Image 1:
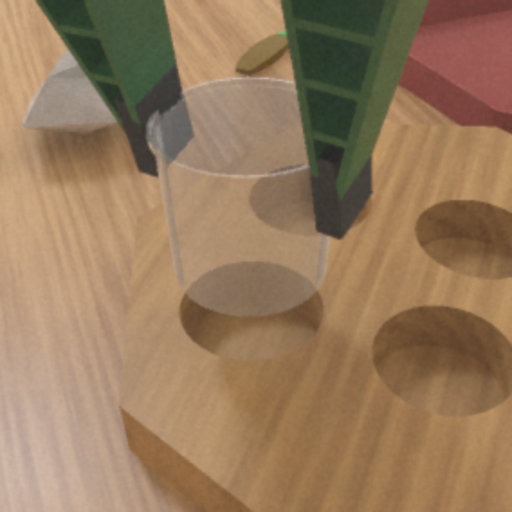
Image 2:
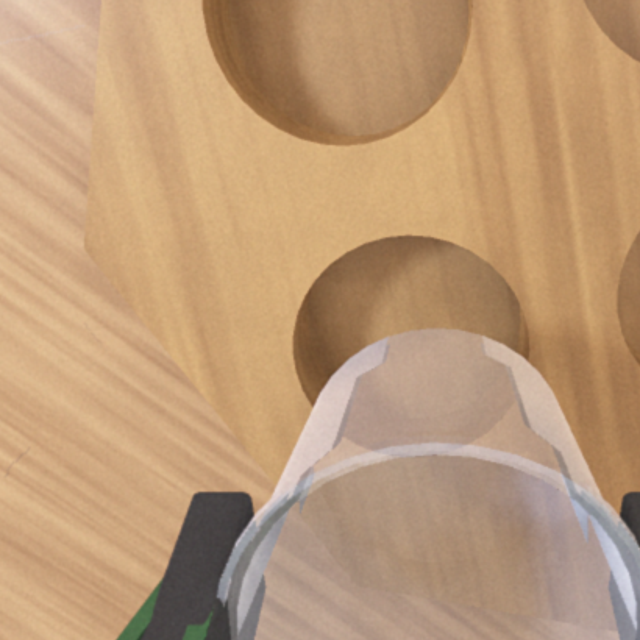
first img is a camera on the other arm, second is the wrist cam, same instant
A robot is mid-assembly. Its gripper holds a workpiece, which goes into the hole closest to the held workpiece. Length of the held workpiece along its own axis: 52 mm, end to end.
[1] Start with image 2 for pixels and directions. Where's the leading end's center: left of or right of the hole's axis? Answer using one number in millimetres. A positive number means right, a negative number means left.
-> 6.0
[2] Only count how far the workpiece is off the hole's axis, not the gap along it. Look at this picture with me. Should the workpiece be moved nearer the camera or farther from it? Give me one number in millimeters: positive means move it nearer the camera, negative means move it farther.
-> +8.5 mm
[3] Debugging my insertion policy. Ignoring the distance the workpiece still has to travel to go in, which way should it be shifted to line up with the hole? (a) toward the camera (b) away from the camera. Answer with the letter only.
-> a
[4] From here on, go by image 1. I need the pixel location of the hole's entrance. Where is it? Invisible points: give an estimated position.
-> (251, 307)
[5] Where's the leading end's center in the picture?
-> (250, 264)
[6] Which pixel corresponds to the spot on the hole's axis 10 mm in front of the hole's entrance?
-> (250, 286)
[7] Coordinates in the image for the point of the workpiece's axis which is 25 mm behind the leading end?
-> (249, 199)
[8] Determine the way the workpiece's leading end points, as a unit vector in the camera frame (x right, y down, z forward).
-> [0.01, 0.61, 0.79]
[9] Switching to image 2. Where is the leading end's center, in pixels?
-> (437, 451)
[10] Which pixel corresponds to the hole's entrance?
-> (411, 351)
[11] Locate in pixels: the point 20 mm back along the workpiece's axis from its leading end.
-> (437, 509)
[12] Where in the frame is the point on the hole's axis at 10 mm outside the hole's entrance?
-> (409, 368)
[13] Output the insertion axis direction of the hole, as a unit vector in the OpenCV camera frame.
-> [0.00, -0.32, 0.95]
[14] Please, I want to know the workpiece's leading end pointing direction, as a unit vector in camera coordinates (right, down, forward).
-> [0.00, -0.32, 0.95]
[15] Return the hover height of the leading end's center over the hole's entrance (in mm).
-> 28.9
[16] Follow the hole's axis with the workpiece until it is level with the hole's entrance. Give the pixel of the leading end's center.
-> (437, 389)
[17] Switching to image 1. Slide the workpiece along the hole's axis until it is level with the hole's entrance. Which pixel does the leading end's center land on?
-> (252, 328)
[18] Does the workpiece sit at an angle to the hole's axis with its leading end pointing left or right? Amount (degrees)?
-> 0 deg
